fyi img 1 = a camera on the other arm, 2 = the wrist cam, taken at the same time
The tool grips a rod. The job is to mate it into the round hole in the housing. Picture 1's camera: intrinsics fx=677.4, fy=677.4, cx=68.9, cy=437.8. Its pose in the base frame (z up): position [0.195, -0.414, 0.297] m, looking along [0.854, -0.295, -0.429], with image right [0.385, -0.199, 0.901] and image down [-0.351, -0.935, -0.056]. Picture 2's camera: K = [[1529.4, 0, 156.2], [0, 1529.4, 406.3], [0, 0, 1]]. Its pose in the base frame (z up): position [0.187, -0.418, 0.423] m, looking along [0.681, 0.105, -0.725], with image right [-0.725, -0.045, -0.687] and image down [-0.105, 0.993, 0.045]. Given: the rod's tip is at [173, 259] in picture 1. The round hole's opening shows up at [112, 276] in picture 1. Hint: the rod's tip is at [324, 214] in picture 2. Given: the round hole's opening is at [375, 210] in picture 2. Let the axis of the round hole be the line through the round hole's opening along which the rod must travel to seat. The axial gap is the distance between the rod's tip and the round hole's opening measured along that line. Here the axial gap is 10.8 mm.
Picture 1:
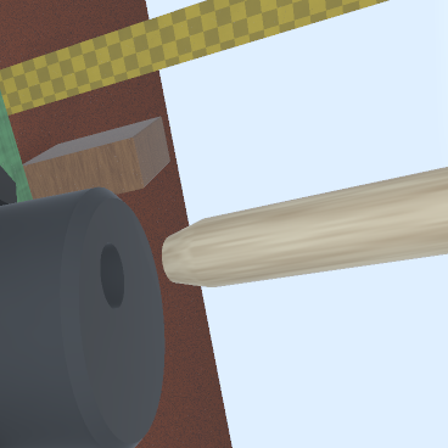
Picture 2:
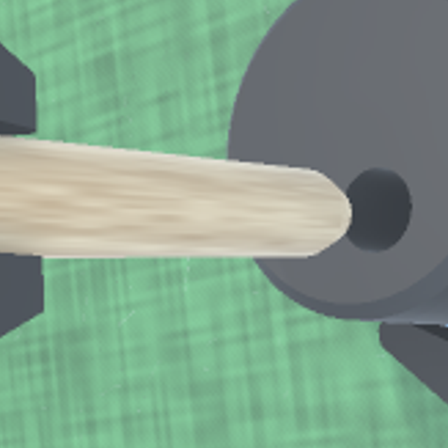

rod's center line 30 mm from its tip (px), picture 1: [366, 225]
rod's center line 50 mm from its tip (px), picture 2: [112, 203]
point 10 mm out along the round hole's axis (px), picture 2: [330, 203]
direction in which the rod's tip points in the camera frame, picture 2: [0.51, -0.09, 0.85]
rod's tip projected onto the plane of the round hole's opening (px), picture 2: [372, 220]
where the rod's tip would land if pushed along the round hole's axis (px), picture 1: [112, 267]
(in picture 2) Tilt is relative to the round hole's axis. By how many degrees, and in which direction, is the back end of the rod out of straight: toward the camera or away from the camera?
12.2°, toward the camera
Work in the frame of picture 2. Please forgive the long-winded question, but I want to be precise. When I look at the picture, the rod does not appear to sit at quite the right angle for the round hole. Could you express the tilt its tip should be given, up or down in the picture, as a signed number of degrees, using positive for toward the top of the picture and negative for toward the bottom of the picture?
-1.9°
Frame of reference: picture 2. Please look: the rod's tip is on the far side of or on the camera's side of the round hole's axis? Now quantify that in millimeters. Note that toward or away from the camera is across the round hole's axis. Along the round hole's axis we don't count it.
0 mm
